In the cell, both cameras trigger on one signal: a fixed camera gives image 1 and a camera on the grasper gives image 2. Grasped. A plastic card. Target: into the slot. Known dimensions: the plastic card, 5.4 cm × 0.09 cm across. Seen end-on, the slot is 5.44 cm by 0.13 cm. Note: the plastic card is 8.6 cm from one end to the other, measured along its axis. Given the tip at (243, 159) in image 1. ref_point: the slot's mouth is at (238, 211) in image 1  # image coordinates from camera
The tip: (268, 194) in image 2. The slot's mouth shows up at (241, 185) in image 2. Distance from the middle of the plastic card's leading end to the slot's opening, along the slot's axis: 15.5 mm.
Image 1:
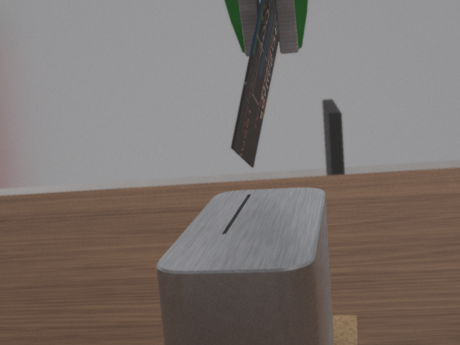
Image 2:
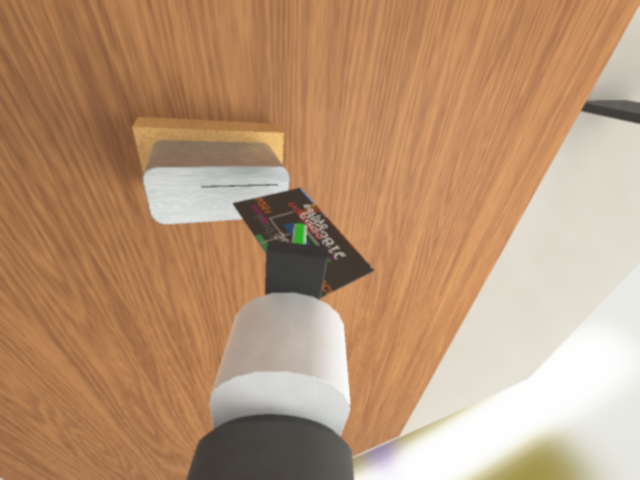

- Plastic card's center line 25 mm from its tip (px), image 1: (256, 92)
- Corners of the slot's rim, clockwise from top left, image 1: (247, 194), (250, 194), (226, 233), (222, 233)
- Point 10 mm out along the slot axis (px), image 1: (235, 183)
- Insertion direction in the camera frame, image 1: [0.08, 0.98, 0.18]
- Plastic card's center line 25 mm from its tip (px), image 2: (286, 217)
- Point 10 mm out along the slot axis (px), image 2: (243, 191)
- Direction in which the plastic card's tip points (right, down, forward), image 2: [-0.57, -0.68, 0.46]
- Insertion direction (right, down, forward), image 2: [-0.35, -0.57, 0.75]
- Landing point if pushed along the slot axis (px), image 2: (264, 185)
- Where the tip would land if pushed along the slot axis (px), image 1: (246, 200)
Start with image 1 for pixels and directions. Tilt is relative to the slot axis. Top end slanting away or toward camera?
away
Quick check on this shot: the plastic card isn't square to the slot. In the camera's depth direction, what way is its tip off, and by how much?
Toward the camera, 15°
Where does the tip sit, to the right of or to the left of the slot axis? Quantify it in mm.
3.3 mm right
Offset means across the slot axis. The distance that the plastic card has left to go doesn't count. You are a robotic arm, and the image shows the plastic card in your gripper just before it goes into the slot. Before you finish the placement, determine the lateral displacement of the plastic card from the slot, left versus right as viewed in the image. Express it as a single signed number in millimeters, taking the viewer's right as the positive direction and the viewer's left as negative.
+3.3 mm
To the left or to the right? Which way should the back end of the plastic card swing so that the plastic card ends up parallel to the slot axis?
Left
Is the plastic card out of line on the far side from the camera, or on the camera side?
On the far side from the camera, 16.3 mm.
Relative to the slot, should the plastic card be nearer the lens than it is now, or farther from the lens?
Nearer
